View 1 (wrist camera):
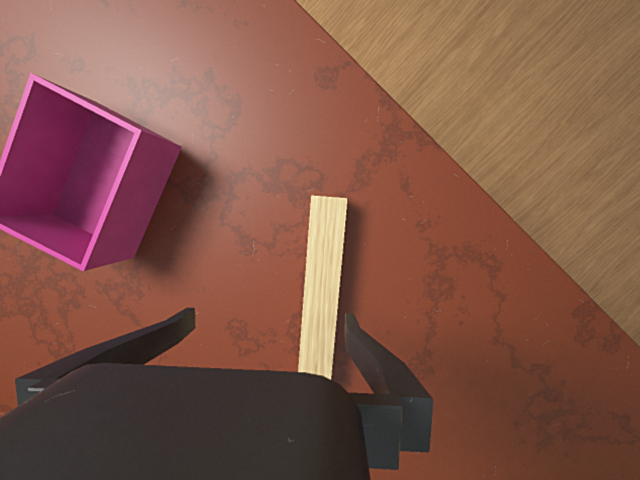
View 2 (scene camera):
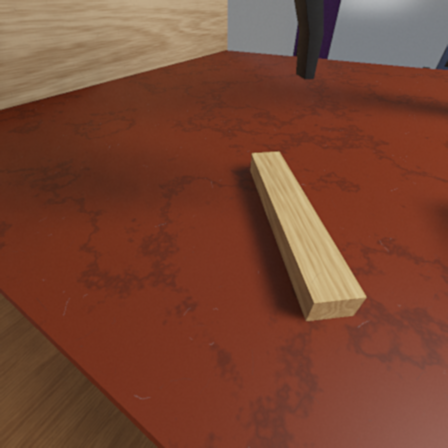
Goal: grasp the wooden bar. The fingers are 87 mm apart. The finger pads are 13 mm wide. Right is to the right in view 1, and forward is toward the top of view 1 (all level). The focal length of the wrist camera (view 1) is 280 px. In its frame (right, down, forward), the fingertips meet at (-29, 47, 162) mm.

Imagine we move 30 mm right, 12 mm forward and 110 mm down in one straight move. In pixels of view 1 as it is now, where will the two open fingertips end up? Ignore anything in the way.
(280, 260) and (371, 263)

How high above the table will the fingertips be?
16 mm

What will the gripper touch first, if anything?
Nothing

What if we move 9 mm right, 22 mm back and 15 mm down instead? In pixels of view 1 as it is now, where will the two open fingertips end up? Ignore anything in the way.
(222, 341) and (357, 347)

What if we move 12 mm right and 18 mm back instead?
(216, 347) and (364, 353)
